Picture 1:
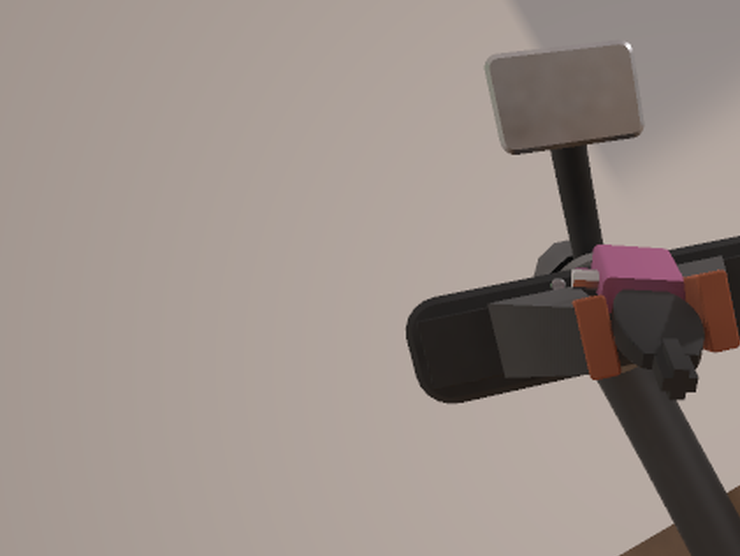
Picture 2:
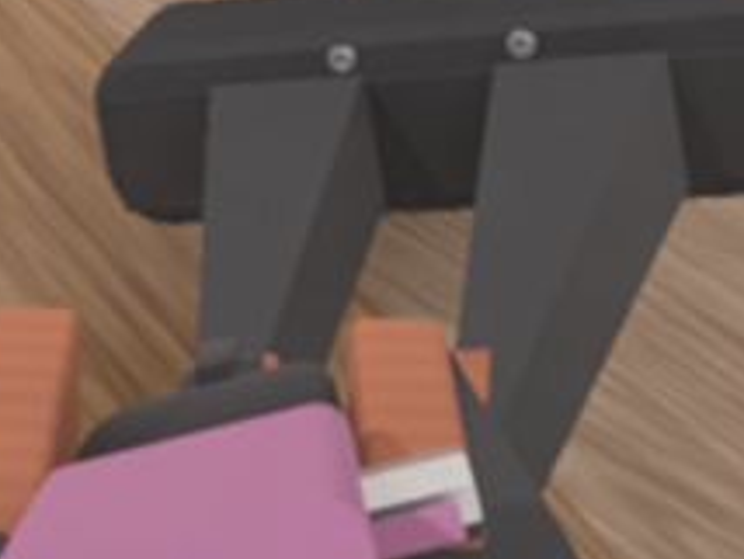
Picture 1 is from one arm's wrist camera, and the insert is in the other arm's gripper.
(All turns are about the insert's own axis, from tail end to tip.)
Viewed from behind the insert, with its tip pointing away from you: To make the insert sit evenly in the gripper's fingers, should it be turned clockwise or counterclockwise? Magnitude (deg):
clockwise, 15°

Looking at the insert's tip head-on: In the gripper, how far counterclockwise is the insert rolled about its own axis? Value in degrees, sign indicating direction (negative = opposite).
-15

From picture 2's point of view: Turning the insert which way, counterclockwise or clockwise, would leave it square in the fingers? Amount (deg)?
clockwise, 15°

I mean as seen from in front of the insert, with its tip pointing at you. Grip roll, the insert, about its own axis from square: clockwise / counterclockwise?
clockwise
